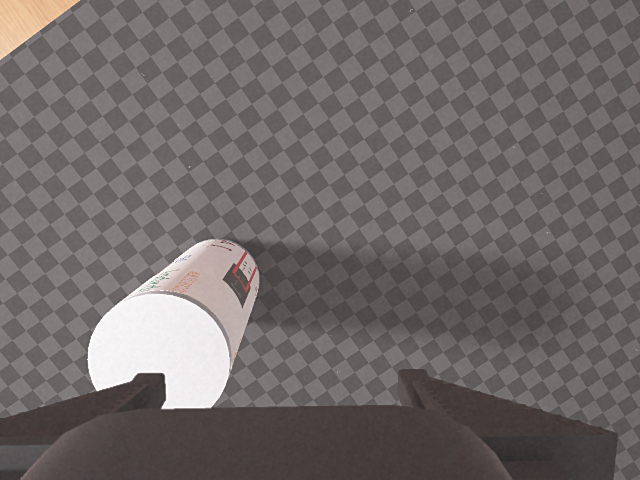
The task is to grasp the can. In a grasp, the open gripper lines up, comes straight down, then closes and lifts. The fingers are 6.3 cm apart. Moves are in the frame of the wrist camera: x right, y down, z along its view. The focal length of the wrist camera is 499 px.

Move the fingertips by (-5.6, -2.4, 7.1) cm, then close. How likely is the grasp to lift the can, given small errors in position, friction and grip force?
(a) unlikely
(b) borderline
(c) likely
a

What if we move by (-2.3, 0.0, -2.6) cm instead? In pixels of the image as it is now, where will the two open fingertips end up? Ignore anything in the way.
(22, 422) and (310, 417)

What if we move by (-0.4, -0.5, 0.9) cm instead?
(162, 361) and (379, 358)
